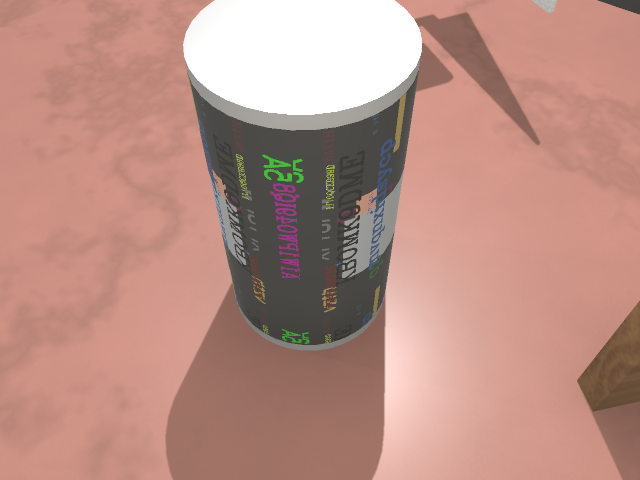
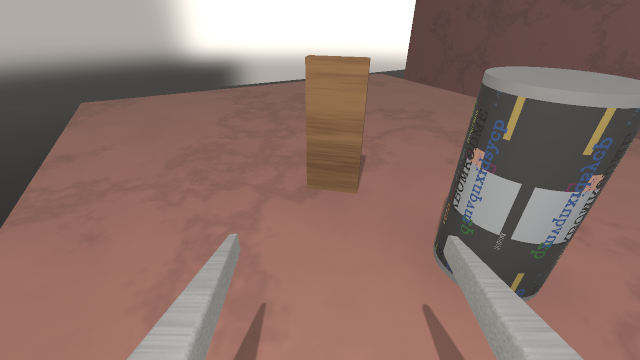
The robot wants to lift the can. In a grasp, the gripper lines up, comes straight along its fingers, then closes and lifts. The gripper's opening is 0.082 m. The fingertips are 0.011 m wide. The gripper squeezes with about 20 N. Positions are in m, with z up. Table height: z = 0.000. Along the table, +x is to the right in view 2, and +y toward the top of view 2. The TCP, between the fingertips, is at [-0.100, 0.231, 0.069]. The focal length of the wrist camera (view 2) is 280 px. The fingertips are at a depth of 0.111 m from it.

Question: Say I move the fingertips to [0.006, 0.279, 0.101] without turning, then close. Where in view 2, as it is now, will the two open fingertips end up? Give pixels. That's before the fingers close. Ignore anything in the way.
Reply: [471, 124] and [639, 126]

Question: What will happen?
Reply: It's held firmly, and lifts cleanly.

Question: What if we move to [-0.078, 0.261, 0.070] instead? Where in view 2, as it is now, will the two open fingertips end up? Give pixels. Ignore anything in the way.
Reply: [298, 197] and [466, 199]

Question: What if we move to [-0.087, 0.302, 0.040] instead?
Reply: [289, 199] and [412, 200]
